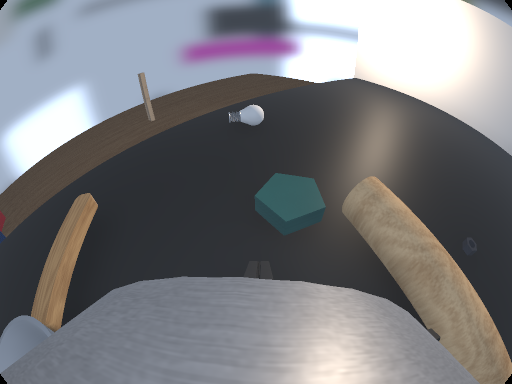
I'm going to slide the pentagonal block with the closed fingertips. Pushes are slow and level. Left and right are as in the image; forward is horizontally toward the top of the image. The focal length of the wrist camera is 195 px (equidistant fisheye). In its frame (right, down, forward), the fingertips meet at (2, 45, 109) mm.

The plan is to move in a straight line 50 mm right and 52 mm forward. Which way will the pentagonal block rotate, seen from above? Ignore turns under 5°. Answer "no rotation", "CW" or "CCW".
CCW
